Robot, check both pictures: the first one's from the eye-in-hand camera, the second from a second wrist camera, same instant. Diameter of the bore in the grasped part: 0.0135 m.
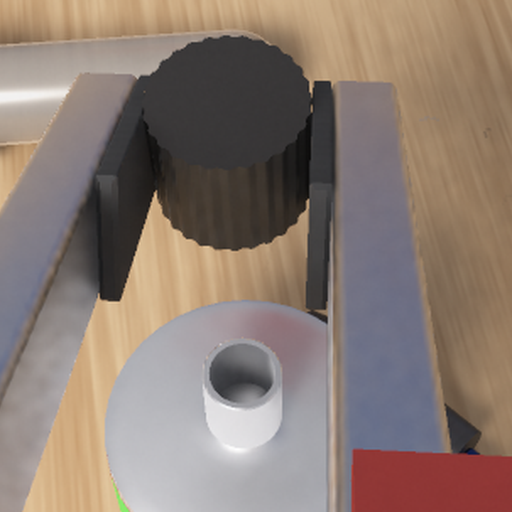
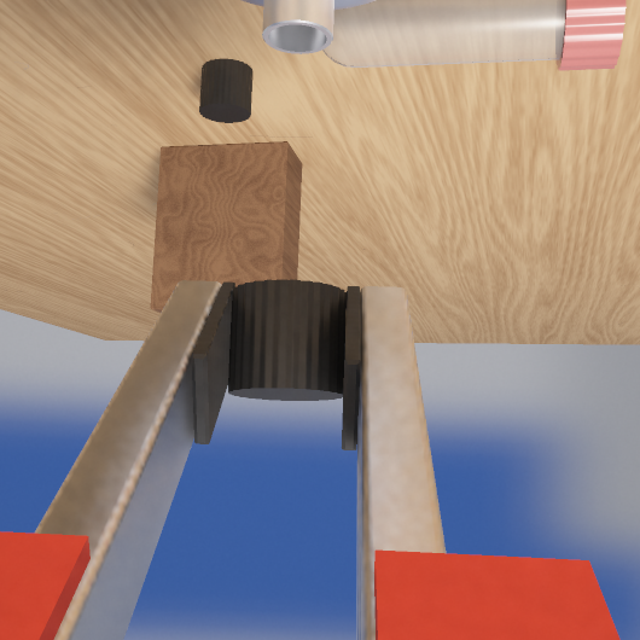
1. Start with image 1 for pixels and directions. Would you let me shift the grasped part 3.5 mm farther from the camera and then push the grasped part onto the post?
Not yet. That move goes the wrong way. Tilt the grasped part's rear end 2° farther from the camera, pivoting on its leading end. Move the grasped part 3.5 mm closer to the camera. Then slide it straight on.

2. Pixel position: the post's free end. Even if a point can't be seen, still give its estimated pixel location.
(242, 373)

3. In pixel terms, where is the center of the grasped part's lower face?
(233, 184)

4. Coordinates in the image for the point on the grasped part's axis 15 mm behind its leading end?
(227, 107)

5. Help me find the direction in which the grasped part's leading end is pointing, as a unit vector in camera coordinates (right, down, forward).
[0.04, 0.58, 0.81]

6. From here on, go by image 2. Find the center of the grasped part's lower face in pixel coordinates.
(289, 292)

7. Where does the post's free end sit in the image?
(297, 38)

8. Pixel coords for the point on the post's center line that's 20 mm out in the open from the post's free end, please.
(292, 156)

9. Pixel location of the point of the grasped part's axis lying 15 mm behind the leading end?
(286, 385)

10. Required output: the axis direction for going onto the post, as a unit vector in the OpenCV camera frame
[0.04, -0.99, 0.14]

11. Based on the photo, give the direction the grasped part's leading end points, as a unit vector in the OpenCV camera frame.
[0.03, -0.98, 0.18]

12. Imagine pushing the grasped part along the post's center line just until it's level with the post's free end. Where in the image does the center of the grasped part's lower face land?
(300, 48)

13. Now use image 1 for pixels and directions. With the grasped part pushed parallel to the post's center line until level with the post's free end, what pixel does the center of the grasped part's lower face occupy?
(241, 351)

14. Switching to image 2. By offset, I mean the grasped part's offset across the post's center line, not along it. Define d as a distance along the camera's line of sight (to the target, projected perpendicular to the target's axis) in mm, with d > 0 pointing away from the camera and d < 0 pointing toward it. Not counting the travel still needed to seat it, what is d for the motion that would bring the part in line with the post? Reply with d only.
-3.5
